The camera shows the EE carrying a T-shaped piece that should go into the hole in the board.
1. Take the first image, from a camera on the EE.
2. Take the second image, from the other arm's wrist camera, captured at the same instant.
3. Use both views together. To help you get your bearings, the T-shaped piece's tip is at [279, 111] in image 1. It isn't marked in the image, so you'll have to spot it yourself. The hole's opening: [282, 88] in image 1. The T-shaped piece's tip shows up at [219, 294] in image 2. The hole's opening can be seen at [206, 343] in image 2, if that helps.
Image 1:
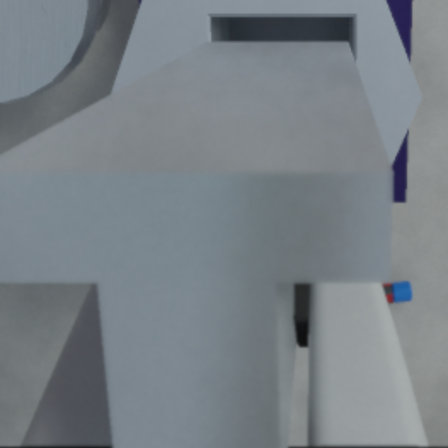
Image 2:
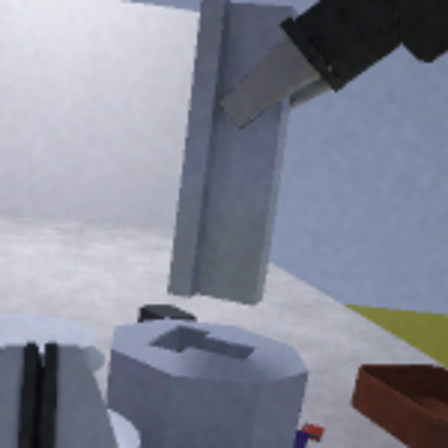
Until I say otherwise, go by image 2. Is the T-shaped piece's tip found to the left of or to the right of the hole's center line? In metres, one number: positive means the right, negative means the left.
+0.003
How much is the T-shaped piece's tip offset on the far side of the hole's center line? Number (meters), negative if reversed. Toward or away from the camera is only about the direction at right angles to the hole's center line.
0.000
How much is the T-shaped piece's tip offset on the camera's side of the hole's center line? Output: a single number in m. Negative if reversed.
0.000
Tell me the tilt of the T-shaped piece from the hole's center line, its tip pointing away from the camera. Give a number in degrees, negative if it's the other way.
0
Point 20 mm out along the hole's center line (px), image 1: [278, 98]
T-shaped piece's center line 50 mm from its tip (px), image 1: [265, 151]
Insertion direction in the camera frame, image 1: [0.00, -0.27, 0.96]
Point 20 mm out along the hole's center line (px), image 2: [212, 305]
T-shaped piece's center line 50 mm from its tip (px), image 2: [233, 194]
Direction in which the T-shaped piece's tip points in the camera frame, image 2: [-0.10, 0.94, 0.31]
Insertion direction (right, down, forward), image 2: [-0.10, 0.94, 0.32]
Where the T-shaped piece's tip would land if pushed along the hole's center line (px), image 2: [211, 344]
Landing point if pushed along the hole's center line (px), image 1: [284, 96]
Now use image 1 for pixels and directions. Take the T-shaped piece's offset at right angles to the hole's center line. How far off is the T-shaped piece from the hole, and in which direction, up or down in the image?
3 mm down
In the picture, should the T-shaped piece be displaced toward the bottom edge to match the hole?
No
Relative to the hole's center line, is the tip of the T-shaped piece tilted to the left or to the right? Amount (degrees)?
0°
